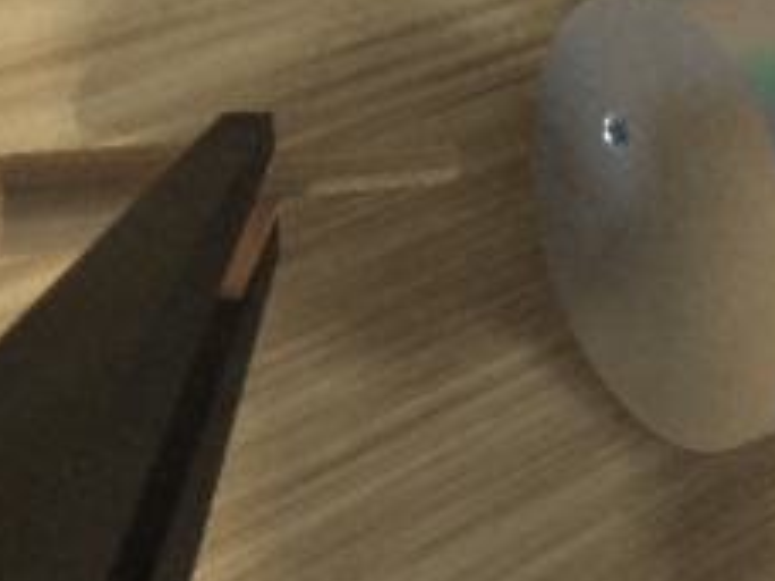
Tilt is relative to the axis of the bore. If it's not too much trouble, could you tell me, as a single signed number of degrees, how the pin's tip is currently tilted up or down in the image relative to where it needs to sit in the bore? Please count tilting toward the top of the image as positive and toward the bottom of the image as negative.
-5.0°

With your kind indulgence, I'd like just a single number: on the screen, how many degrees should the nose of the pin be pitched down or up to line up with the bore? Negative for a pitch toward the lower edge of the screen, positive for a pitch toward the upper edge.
+5.0°

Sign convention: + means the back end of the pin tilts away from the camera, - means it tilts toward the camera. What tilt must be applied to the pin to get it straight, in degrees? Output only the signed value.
+3.9

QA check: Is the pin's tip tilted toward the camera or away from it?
The tip is tilted 3.9° away from the camera.

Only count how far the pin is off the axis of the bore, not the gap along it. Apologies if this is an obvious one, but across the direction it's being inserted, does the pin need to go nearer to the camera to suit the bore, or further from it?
nearer
